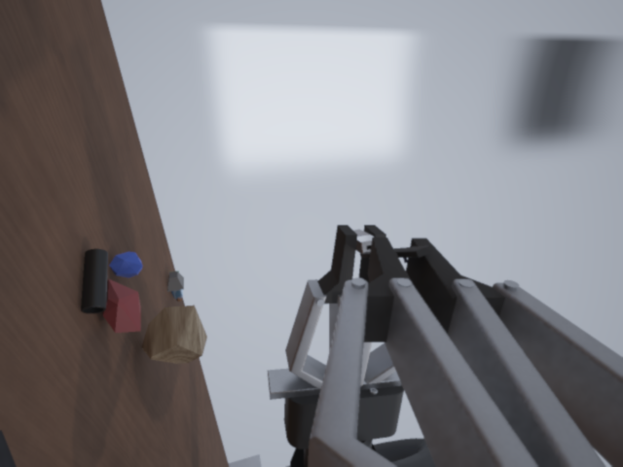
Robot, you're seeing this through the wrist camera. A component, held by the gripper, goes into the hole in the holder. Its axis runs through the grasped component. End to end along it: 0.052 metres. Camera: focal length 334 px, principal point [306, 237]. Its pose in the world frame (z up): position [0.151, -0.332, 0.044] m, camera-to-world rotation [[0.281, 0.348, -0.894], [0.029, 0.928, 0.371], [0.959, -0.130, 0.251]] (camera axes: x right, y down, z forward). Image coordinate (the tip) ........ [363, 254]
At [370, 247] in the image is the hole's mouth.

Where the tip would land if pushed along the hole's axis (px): [358, 251]
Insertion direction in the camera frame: [-0.16, -0.20, 0.97]
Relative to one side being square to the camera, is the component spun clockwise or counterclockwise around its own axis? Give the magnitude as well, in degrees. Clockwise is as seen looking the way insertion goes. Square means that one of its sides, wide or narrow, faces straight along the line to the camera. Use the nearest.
Unclear from this view: probably between 2.0° counterclockwise and 38.0° counterclockwise. I'd look again from closer, or from another side.
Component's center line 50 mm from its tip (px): [422, 251]
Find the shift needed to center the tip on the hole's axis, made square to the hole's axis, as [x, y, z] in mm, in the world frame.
[0.5, -1.5, 6.9]
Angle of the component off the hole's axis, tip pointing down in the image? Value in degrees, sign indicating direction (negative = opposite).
+15.3
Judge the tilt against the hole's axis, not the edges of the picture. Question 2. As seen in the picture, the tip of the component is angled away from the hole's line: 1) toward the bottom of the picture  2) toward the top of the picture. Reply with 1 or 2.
1
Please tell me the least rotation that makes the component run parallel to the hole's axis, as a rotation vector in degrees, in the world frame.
[3, 10, 14]
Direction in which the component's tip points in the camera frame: [-0.30, 0.07, 0.95]
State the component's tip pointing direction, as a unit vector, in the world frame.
[-0.91, 0.41, -0.06]
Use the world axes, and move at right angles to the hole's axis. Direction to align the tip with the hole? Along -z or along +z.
+z
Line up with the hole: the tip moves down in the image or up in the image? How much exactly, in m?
Up, 0.0019 m
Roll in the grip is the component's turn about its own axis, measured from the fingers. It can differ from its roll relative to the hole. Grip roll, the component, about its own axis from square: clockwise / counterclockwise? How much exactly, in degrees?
Hard to tell from this view: probably between 7.0° counterclockwise and 42.0° counterclockwise. A closer look or another angle would help.
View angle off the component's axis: 27.3°
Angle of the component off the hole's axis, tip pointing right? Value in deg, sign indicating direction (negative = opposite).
-8.8
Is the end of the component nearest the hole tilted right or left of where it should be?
left
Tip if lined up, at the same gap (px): [375, 250]
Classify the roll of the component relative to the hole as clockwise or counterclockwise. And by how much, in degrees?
Hard to tell from this view: somewhere between 5.0° clockwise and 30.0° counterclockwise. I'd look again from closer, or from another side.
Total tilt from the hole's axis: 17.7°
